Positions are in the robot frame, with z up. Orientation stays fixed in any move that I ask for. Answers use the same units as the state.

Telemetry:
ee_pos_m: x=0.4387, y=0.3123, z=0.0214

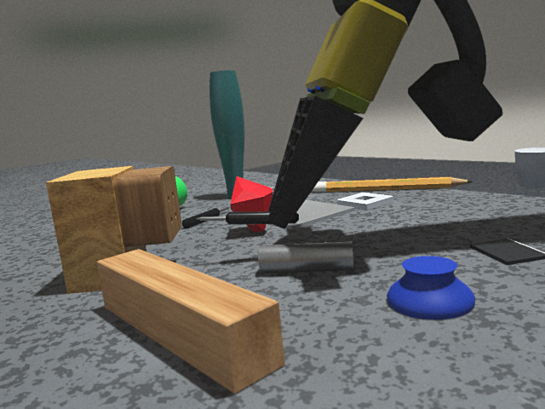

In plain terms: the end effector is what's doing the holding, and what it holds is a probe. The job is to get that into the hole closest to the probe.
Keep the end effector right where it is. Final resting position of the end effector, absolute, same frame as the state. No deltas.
x=0.4387, y=0.3123, z=0.0214
